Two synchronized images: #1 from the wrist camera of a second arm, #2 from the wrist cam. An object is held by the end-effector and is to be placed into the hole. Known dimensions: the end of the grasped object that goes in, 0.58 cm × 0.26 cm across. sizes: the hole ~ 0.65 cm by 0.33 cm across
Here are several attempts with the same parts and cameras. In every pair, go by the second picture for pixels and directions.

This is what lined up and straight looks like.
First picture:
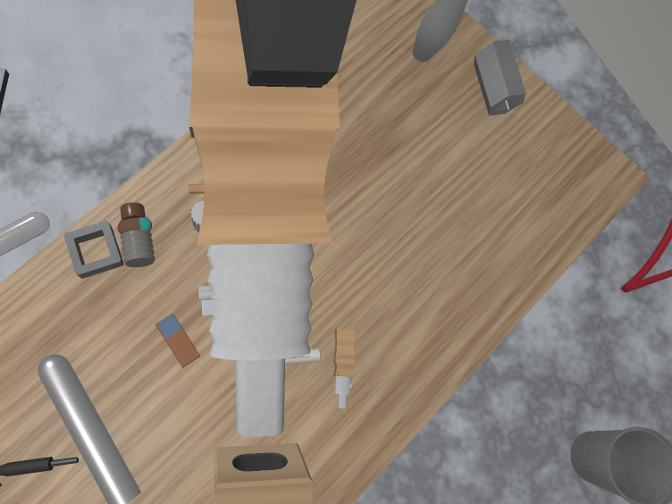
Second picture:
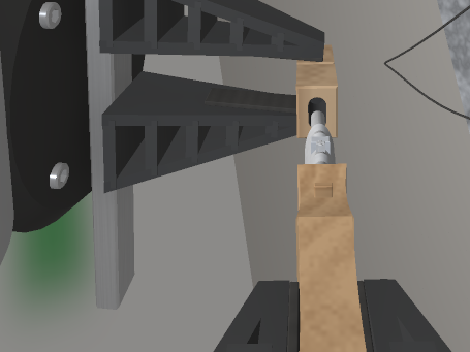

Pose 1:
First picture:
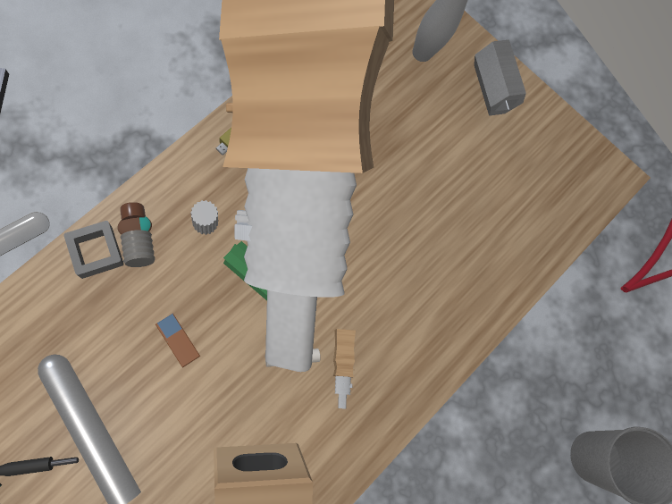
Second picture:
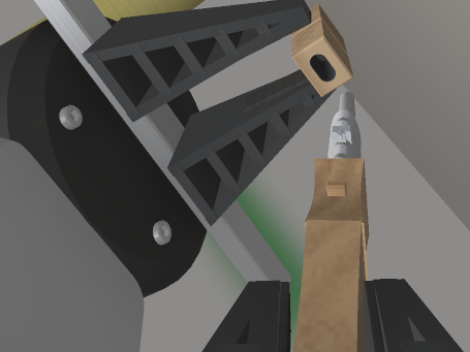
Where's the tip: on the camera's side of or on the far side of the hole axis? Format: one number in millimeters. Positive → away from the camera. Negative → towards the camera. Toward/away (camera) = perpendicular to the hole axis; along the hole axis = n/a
2

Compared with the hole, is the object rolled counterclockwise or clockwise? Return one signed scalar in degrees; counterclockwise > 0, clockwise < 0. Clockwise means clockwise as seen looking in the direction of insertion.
-29

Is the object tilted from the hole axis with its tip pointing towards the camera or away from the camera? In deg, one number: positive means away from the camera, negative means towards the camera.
-4

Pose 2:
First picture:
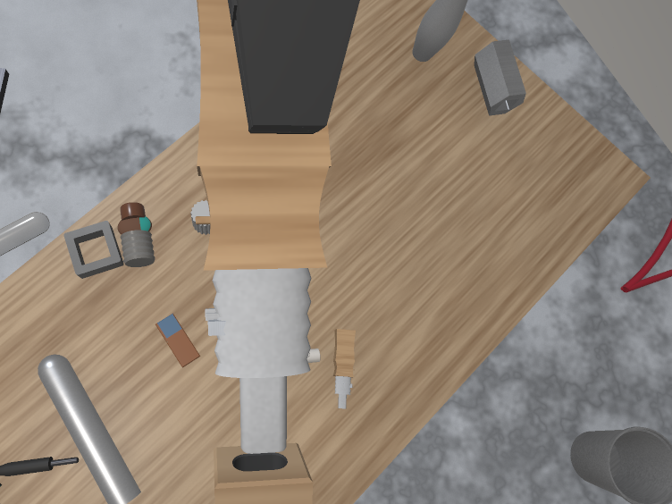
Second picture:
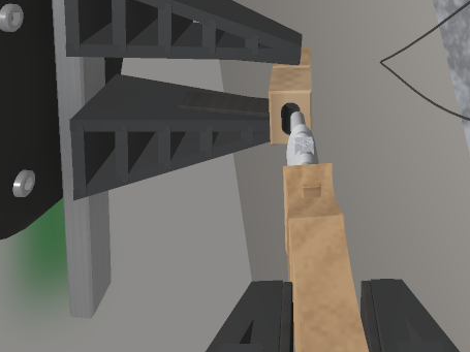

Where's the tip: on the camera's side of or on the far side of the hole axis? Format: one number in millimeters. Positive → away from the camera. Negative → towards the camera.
1

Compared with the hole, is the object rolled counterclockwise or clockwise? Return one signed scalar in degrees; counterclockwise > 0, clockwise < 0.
0

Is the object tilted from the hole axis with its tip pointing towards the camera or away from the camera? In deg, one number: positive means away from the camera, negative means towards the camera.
1
